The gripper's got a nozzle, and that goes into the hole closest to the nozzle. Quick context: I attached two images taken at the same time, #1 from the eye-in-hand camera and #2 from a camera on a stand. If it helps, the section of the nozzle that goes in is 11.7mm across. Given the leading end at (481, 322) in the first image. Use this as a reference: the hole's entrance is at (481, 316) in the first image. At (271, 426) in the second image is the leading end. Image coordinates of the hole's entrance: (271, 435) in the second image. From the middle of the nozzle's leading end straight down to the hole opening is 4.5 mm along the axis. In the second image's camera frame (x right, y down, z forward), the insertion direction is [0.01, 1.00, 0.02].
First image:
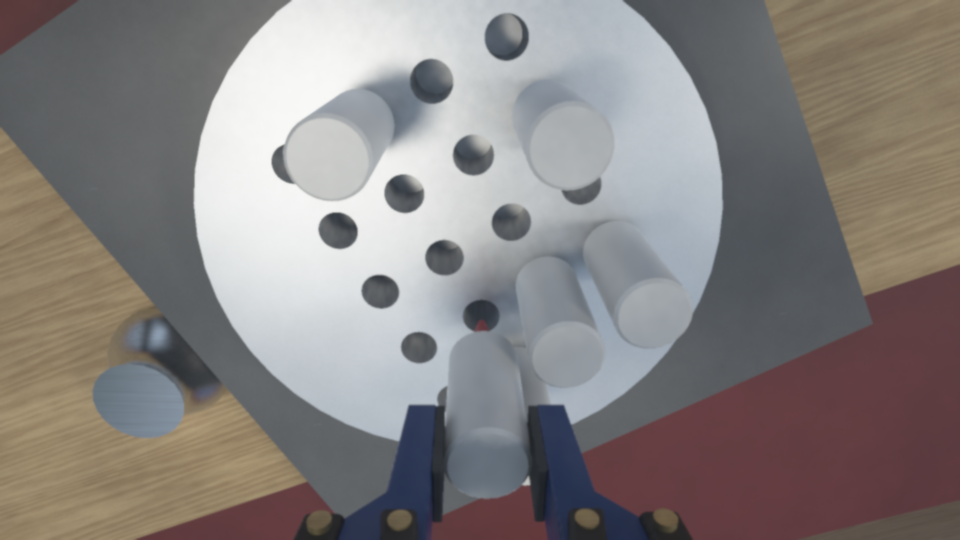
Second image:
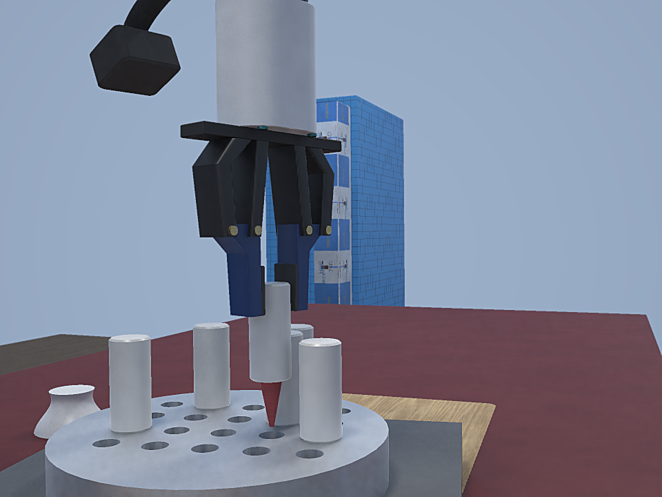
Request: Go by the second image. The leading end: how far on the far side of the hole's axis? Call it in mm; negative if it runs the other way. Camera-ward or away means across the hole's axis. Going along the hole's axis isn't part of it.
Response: -0.1
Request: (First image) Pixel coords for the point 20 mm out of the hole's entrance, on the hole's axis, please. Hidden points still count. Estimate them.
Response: (482, 345)
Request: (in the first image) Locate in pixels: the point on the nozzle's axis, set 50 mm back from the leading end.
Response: (485, 410)
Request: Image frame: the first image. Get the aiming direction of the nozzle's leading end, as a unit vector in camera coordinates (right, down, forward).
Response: [-0.02, -0.39, 0.92]
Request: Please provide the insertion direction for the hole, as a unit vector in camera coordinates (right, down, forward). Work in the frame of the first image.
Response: [-0.02, -0.39, 0.92]
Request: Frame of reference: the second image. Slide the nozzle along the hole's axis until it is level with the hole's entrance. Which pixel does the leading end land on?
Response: (271, 435)
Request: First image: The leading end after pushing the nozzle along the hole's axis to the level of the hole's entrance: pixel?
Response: (481, 316)
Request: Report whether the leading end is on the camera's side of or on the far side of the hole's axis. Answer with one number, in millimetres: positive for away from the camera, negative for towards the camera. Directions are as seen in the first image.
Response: +0.2
